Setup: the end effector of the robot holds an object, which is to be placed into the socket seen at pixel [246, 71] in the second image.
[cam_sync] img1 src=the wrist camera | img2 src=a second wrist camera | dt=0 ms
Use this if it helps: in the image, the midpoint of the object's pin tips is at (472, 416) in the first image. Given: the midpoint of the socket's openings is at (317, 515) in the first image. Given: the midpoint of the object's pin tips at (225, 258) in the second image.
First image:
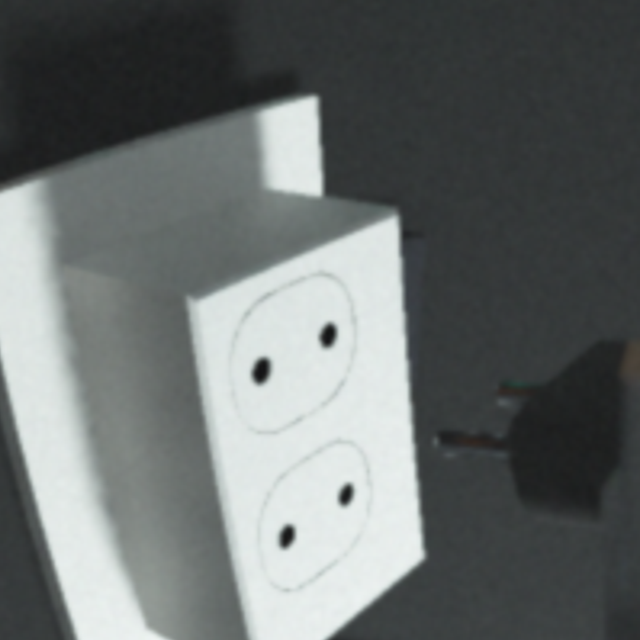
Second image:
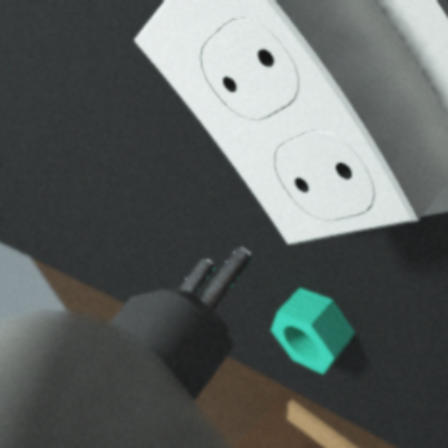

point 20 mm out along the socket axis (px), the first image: (390, 542)
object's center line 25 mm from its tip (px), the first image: (597, 428)
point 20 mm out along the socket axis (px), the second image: (200, 102)
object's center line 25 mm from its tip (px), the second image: (166, 336)
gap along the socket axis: 42.9 mm
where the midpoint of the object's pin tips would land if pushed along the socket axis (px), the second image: (319, 170)
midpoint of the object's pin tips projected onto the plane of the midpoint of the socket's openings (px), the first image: (293, 366)

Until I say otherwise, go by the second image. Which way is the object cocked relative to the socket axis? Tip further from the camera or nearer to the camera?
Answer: nearer

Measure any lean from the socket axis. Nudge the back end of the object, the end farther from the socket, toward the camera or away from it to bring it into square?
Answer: Toward the camera

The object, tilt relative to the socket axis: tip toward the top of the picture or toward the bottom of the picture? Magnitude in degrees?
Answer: up, 9.4 deg

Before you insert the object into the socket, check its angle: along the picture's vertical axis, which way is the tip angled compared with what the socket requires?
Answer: Up

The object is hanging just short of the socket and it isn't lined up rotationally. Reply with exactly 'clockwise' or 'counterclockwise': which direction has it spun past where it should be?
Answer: counterclockwise

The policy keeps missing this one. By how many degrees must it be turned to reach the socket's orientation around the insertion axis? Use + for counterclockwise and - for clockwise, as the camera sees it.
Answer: -2.8°

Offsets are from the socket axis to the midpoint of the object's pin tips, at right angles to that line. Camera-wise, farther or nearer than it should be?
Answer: Farther

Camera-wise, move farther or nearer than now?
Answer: Nearer

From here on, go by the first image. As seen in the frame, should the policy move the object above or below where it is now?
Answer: Below
